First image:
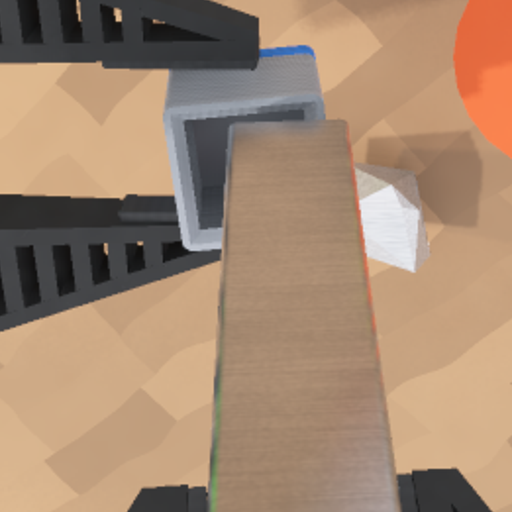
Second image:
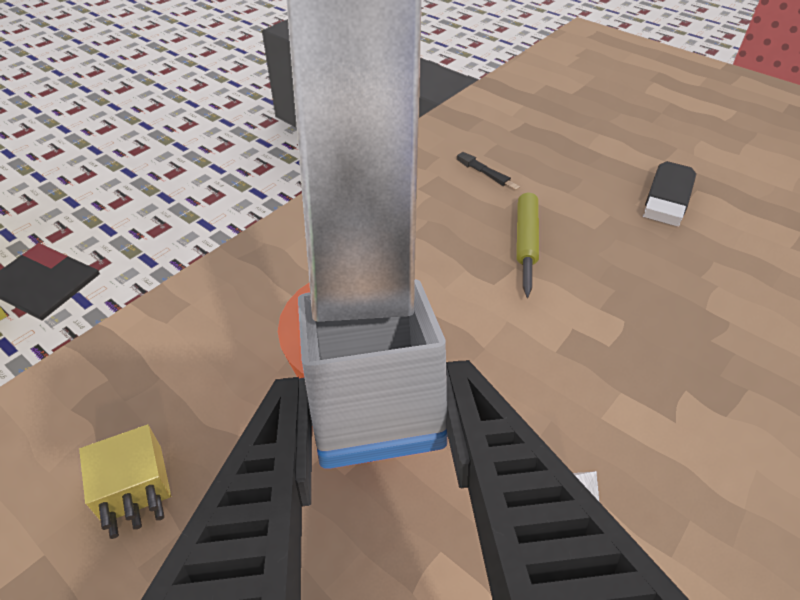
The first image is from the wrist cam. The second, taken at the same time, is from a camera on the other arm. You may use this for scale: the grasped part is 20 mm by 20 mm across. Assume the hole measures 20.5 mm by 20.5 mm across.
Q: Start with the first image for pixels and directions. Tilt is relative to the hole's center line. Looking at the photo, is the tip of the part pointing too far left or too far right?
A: It's pointing too far right.

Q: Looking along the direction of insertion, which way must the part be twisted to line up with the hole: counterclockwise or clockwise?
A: counterclockwise

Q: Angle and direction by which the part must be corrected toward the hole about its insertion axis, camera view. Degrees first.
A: 3.0° counterclockwise

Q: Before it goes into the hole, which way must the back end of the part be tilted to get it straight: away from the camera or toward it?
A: The back end must be tilted 3.4° toward the camera.

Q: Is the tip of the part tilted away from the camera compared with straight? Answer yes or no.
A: no

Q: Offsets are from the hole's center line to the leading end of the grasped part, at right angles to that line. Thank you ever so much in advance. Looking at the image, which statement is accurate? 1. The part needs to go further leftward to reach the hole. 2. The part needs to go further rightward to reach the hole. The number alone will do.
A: 1

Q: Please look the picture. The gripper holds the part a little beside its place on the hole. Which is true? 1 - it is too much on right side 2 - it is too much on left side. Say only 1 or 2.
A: 1
